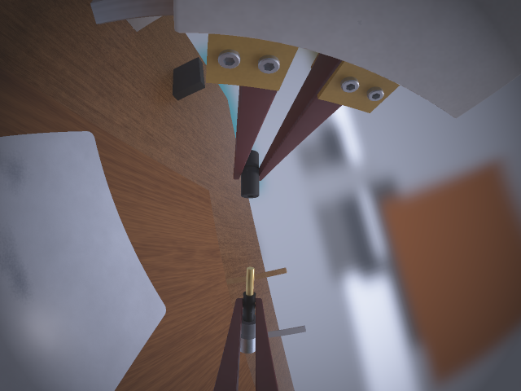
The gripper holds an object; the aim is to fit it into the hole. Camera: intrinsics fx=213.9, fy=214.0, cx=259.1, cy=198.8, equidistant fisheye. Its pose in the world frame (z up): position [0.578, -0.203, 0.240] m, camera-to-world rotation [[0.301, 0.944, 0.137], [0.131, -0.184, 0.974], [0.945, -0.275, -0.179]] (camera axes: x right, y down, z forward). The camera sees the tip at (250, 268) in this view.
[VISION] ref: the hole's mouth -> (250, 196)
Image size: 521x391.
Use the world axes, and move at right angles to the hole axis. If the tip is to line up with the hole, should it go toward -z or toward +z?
-z
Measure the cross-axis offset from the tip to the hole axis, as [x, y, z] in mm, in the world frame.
[1.8, 5.1, -1.6]
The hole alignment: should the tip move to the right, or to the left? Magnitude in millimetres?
0.0 mm
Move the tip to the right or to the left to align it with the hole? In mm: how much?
0.0 mm
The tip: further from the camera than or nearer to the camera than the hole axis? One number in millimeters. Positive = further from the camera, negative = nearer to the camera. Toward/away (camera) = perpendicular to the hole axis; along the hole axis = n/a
-5.6
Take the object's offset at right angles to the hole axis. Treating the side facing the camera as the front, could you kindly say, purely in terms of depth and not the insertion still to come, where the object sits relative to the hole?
In front of it
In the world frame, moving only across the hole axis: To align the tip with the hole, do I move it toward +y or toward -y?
+y
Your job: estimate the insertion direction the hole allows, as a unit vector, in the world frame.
[-0.89, 0.39, 0.22]
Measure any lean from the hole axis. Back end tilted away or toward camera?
away
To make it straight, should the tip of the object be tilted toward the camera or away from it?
The tip should be tilted 15° away from the camera.
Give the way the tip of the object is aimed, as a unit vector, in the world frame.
[-0.93, 0.16, 0.33]
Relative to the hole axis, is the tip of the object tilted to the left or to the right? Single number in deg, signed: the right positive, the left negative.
3
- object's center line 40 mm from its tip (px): (247, 336)
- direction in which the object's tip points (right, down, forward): [0.05, -1.00, -0.03]
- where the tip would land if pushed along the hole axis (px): (250, 193)
